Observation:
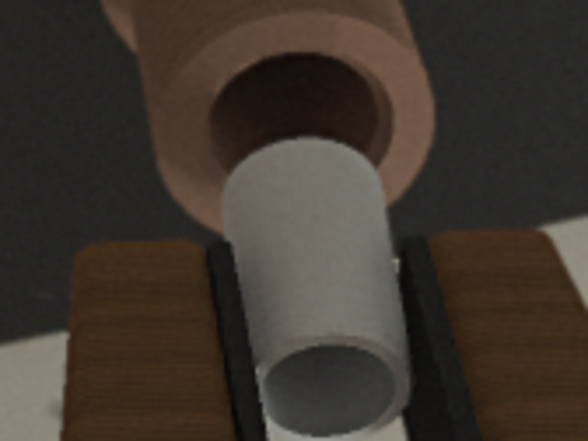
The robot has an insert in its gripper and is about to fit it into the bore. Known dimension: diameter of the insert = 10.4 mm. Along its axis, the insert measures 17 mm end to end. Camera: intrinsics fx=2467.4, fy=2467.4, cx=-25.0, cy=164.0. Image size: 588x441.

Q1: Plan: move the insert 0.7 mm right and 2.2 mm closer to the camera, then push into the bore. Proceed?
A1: No. Swing the insert's tail end 5° right and 6° closer to the camera, pivoting on its leading end. Then make that move, and push it straight in.
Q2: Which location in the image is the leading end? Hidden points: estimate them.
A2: [301, 198]
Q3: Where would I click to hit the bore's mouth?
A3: [294, 131]
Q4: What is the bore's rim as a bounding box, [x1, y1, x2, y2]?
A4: [208, 59, 380, 201]
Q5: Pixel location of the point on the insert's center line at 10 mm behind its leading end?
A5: [316, 307]
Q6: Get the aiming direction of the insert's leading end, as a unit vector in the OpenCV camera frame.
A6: [0.01, -0.67, 0.75]
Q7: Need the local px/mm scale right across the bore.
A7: 15.2
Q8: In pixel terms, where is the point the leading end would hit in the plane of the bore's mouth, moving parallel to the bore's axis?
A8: [291, 160]
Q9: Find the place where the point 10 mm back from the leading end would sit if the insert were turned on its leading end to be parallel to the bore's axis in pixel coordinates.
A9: [326, 292]
